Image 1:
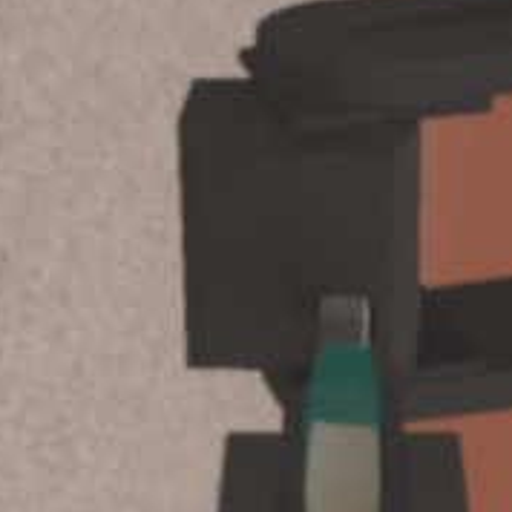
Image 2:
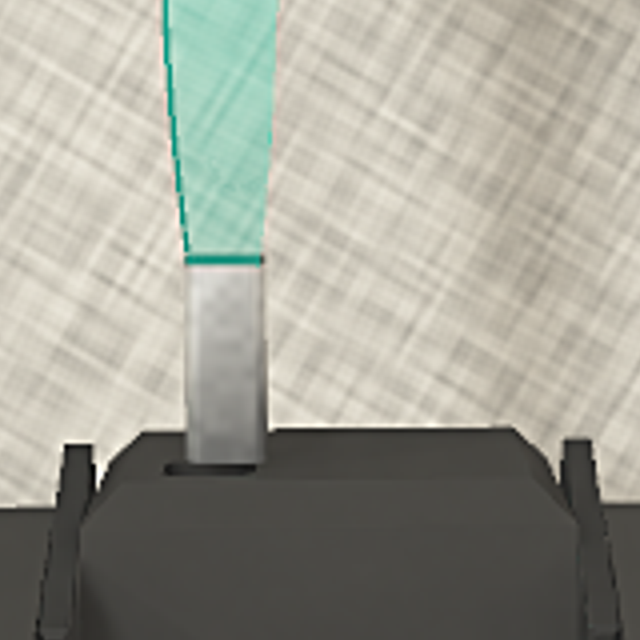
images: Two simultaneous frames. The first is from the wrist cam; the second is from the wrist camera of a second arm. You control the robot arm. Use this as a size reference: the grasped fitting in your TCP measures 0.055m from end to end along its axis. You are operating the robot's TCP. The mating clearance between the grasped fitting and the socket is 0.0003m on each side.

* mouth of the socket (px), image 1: (349, 321)
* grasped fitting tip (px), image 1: (344, 315)
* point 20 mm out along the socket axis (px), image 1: (336, 409)
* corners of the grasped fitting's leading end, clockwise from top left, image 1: (321, 294), (367, 294), (367, 336), (321, 336)
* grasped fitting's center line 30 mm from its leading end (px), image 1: (343, 453)
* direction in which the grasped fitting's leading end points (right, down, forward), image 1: [0.00, -0.43, 0.90]
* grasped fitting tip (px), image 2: (227, 456)
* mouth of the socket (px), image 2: (210, 468)
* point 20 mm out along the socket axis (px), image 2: (205, 131)
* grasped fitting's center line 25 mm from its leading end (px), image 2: (221, 35)
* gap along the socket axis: 0.6 mm
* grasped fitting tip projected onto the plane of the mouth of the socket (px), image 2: (227, 467)
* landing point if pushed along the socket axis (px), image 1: (344, 312)
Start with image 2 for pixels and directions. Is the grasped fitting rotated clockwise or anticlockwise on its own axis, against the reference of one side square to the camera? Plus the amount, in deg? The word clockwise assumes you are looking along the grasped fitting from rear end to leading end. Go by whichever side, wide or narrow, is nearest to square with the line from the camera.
clockwise, 2°
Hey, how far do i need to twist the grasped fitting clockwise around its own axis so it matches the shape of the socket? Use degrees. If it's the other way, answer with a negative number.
0
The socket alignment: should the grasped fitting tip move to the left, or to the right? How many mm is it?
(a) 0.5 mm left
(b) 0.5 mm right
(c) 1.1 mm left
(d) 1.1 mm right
c
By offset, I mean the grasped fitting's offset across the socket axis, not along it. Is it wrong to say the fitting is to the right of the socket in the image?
No
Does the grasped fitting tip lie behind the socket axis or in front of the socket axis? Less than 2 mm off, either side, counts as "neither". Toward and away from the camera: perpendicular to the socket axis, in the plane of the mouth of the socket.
neither
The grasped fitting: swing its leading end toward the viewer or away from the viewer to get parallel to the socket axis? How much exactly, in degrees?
toward, 4°
